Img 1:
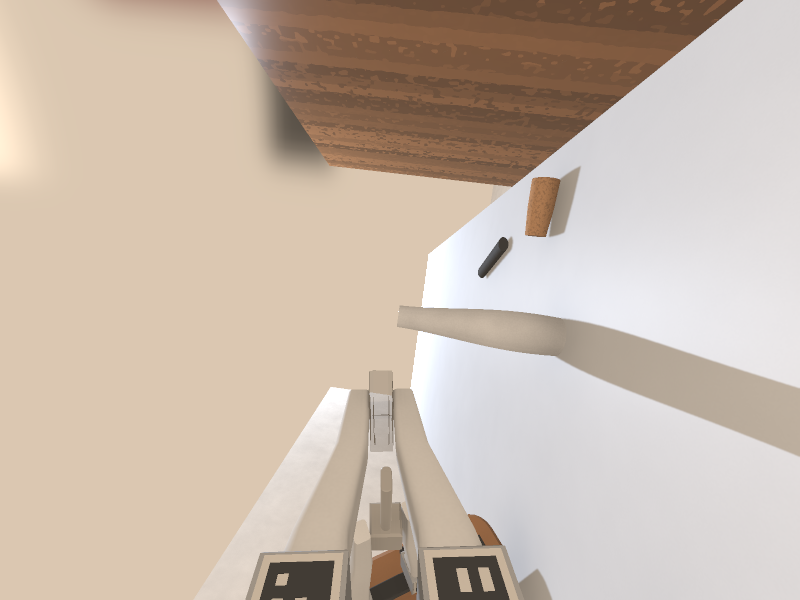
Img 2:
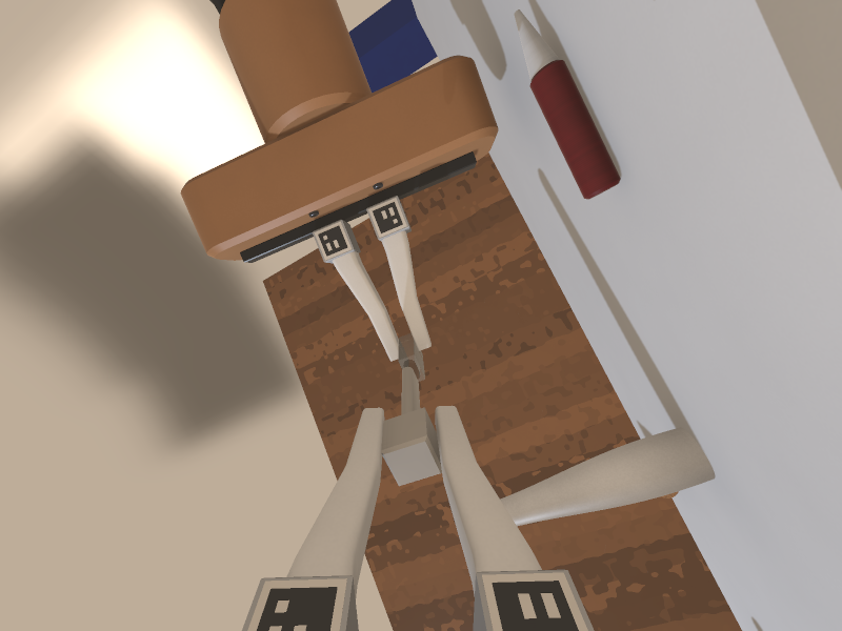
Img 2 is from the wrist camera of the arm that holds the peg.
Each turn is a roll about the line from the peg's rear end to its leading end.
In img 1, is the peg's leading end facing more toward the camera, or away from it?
Toward
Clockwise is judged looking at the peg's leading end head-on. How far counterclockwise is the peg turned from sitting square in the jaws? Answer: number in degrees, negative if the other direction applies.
-20
